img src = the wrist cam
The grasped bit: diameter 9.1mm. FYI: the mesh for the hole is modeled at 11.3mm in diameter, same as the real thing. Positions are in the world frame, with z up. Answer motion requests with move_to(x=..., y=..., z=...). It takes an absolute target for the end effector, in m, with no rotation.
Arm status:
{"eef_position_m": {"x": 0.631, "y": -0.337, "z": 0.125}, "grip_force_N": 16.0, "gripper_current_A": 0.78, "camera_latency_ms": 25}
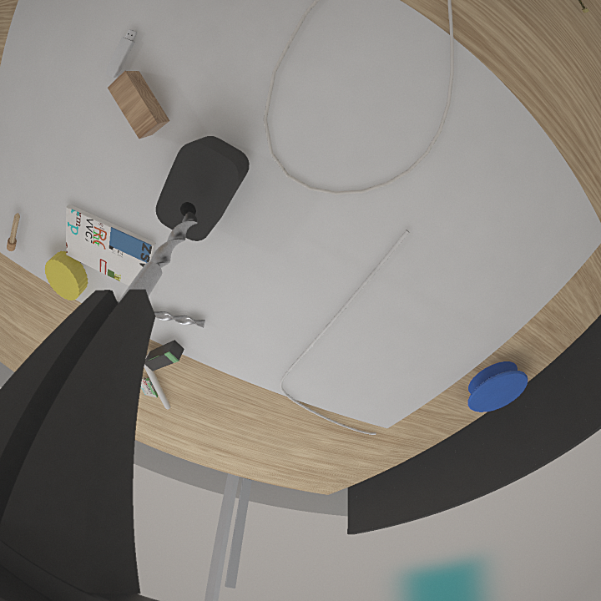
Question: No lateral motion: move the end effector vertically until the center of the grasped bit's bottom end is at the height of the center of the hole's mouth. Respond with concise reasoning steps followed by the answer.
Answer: Now at {"x": 0.631, "y": -0.337, "z": 0.125}
Move by {"x": 0.000, "y": 0.000, "z": -0.013}
x: 0.631 + 0.000 = 0.631
y: -0.337 + 0.000 = -0.337
z: 0.125 - 0.013 = 0.112
Final answer: move_to(x=0.631, y=-0.337, z=0.112)

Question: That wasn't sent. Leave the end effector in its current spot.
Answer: move_to(x=0.631, y=-0.337, z=0.125)
